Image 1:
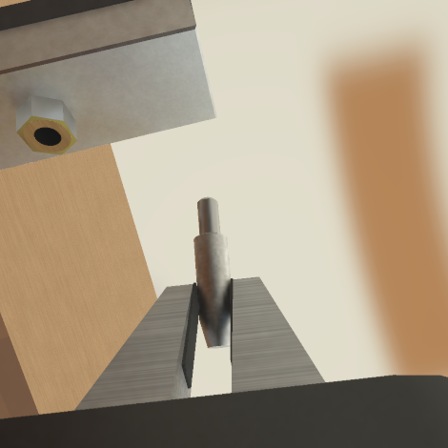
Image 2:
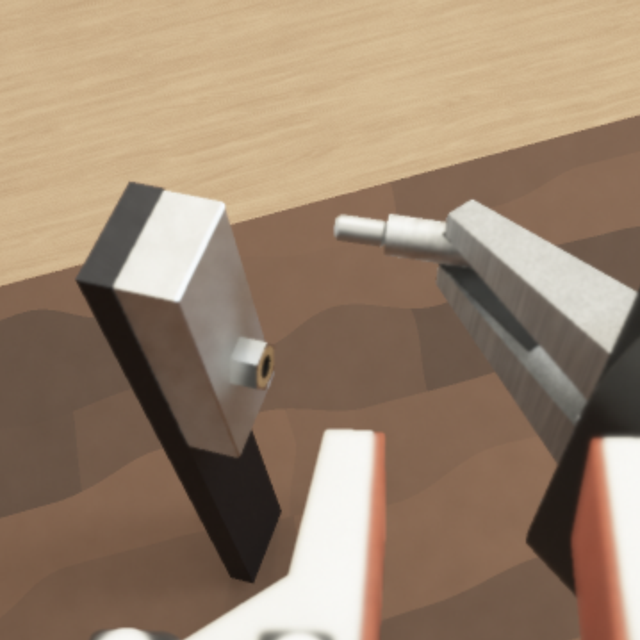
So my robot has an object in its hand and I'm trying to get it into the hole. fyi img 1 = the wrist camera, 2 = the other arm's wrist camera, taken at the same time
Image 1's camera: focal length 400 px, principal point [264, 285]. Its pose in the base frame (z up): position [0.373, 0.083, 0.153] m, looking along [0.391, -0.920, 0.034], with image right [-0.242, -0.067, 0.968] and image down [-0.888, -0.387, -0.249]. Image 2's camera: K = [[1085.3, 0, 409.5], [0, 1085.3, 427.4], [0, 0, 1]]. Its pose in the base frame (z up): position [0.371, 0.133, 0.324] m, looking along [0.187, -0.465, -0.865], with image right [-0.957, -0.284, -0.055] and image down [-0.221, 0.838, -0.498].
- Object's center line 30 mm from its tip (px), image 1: [216, 310]
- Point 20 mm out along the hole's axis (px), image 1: [50, 205]
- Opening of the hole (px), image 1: [47, 136]
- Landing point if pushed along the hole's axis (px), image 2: [270, 214]

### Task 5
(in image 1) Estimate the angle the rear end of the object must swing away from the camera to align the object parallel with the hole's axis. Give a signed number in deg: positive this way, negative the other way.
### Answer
-12

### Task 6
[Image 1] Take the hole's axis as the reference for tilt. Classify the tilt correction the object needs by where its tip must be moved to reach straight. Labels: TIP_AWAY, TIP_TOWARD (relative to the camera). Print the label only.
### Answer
TIP_AWAY

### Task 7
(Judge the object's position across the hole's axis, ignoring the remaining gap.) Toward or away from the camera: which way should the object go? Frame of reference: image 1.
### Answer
Toward the camera
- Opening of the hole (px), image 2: [265, 366]
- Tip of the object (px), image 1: [207, 200]
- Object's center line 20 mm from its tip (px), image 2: [428, 240]
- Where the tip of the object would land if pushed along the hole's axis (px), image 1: [197, 158]
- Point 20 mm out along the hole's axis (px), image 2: [347, 385]
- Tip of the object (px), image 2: [335, 226]
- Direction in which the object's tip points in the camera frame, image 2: [-0.99, -0.14, -0.02]

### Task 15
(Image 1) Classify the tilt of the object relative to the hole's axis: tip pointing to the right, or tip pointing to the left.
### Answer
Right

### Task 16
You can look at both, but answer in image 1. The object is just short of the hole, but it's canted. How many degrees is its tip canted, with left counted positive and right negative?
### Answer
-5°
